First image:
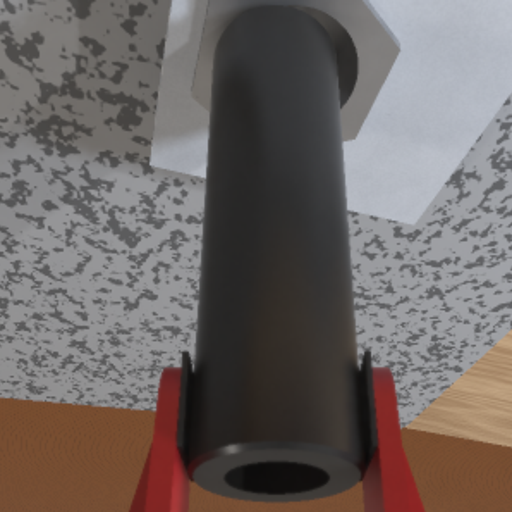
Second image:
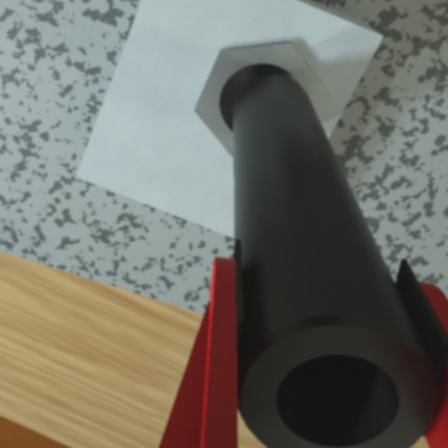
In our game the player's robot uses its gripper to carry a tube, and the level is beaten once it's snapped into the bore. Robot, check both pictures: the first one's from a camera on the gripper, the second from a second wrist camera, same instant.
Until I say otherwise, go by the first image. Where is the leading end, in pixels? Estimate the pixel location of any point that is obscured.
(275, 69)
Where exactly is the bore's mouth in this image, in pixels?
(291, 74)
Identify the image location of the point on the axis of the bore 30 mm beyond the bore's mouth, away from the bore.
(293, 156)
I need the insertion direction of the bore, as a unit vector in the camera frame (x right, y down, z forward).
[0.00, -0.91, 0.42]
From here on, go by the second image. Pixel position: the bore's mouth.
(261, 103)
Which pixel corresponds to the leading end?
(272, 112)
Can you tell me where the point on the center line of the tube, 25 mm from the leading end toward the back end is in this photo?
(278, 141)
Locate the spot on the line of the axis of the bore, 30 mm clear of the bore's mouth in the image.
(267, 138)
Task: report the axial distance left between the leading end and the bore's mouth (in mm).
1.6 mm
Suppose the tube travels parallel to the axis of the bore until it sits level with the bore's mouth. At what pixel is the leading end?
(271, 110)
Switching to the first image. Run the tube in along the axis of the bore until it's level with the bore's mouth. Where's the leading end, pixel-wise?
(275, 65)
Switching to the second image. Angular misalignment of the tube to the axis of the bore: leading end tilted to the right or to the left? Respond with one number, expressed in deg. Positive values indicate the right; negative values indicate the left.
0.0
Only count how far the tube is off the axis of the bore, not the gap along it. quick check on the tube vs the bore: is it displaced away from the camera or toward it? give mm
away from the camera, 3.7 mm
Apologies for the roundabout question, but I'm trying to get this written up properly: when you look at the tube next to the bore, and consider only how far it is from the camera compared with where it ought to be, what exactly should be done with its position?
Move it closer to the camera
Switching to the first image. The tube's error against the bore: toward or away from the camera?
Toward
